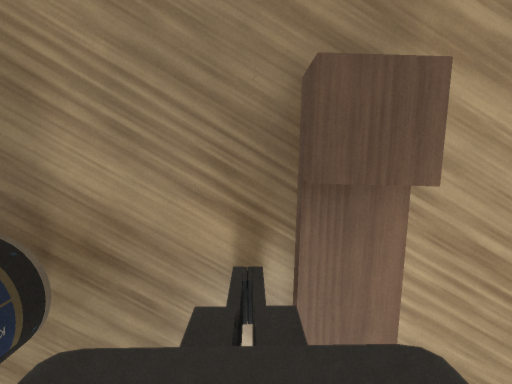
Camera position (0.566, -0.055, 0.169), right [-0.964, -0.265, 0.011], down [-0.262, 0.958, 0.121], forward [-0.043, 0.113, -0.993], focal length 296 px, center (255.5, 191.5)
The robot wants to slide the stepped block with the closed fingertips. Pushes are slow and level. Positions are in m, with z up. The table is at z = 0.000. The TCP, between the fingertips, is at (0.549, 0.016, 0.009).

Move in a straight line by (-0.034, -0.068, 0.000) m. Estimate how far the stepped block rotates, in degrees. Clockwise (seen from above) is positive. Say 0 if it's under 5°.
0

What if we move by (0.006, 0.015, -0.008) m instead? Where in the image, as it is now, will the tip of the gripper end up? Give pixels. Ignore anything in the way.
(231, 302)
